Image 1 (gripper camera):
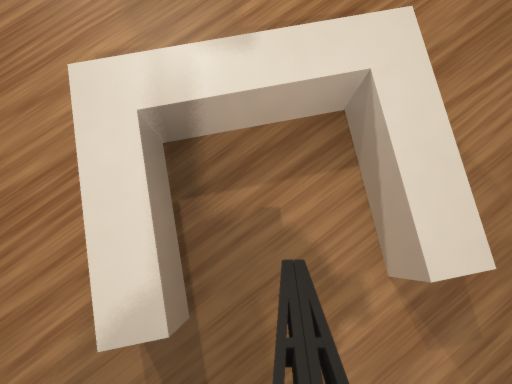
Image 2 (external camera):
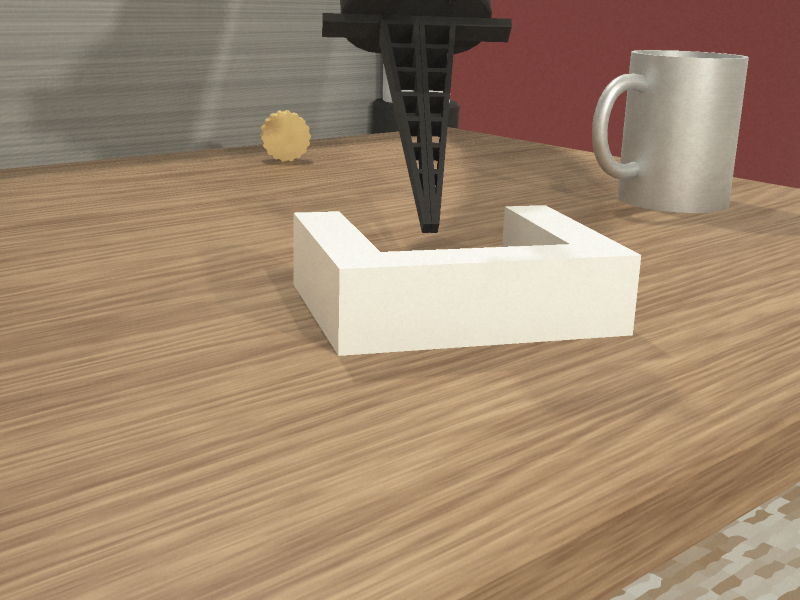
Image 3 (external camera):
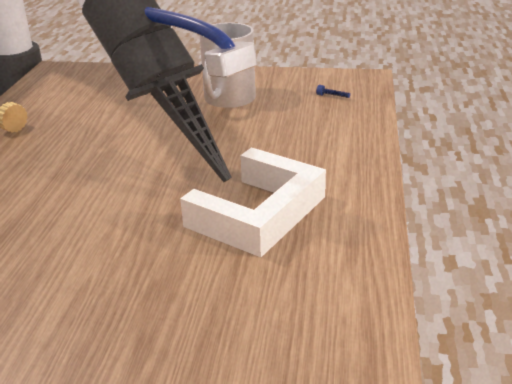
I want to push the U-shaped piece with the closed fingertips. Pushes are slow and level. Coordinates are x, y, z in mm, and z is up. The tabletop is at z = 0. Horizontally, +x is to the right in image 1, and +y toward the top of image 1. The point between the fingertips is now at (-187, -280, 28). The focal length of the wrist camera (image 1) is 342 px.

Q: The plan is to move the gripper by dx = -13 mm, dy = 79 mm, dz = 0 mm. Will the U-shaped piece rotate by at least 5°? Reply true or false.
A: false

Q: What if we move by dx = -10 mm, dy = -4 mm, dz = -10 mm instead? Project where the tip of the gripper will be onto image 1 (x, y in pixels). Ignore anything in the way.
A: (262, 278)

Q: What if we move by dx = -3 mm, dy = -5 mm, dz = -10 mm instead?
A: (282, 280)

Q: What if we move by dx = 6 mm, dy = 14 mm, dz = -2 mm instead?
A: (308, 227)

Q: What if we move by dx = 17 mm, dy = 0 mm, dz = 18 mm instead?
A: (361, 269)
